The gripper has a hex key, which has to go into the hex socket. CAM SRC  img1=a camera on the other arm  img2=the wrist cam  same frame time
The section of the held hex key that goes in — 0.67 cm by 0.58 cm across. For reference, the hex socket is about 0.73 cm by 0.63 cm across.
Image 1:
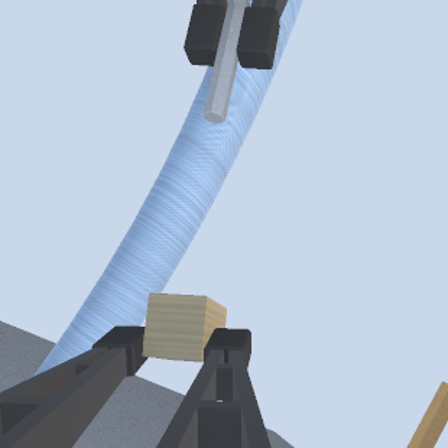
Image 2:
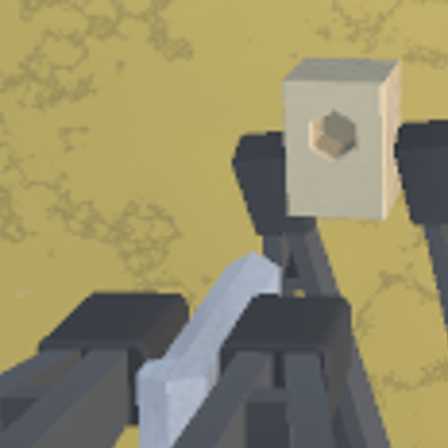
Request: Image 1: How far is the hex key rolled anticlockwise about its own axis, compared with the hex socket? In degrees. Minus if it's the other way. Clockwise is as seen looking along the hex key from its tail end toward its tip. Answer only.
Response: 0.0

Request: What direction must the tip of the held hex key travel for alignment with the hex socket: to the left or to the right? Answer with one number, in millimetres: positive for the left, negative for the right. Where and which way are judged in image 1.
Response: 0.5

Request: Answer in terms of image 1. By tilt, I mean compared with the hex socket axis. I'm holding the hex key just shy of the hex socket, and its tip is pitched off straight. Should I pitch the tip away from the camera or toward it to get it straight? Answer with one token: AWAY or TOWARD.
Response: AWAY

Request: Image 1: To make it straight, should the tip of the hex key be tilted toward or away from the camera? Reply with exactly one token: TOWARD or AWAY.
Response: AWAY
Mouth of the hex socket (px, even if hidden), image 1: (193, 302)
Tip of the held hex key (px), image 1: (213, 118)
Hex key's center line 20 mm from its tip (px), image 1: (227, 59)
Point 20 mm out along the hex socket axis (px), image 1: (200, 231)
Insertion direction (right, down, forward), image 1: [-0.07, 0.99, -0.15]
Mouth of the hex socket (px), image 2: (333, 136)
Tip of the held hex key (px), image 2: (254, 278)
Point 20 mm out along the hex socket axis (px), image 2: (305, 176)
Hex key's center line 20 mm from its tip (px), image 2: (220, 334)
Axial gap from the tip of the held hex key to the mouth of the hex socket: 53.2 mm
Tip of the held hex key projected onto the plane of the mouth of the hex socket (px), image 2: (340, 146)
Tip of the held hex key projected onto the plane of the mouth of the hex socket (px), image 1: (195, 301)

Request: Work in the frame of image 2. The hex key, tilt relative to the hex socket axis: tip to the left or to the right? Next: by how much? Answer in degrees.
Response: 4.5 deg left

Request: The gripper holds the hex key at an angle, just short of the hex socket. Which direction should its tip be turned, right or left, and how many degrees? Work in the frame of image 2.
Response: Right, 4.5 degrees
